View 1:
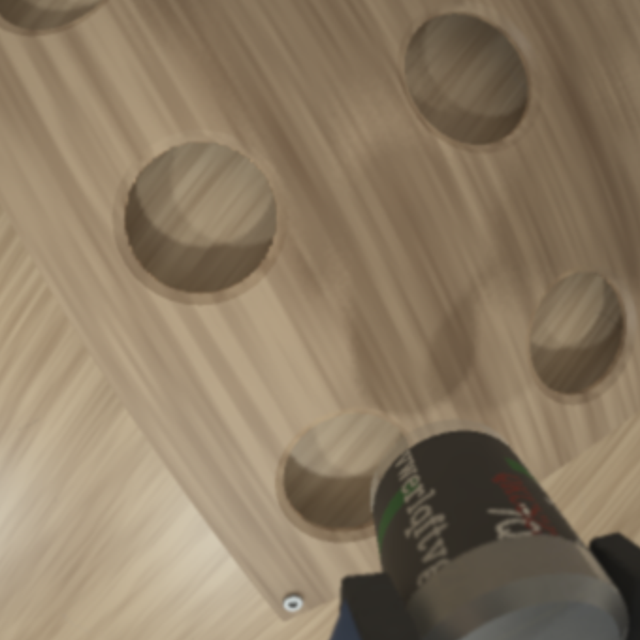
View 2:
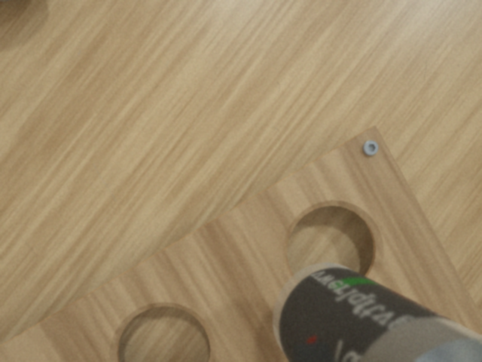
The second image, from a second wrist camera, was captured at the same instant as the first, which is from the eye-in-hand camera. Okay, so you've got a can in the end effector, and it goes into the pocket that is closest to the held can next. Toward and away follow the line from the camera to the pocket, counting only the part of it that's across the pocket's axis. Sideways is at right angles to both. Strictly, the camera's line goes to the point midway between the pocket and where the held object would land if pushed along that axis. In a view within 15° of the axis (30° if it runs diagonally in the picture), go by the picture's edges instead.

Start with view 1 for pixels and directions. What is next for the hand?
Swing the can's rear end 7 degrees right and 5 degrees away from the camera, pivoting on its leading end. Move the can 15 mm left and 3 mm away from the camera. Then push it straight in.
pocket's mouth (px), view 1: [351, 479]
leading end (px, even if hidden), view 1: [444, 485]
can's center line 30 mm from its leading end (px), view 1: [488, 588]
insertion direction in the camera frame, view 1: [-0.06, -0.23, 0.97]
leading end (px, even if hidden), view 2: [320, 312]
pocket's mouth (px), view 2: [333, 251]
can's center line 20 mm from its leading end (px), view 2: [362, 349]
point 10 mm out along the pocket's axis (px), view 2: [344, 259]
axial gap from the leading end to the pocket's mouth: 24 mm
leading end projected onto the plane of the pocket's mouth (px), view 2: [299, 284]
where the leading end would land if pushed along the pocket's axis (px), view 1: [405, 434]
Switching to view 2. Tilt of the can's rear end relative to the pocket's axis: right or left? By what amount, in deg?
right, 9 degrees
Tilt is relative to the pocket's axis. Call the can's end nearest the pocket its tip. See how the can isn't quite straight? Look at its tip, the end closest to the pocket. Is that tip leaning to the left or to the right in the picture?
Left
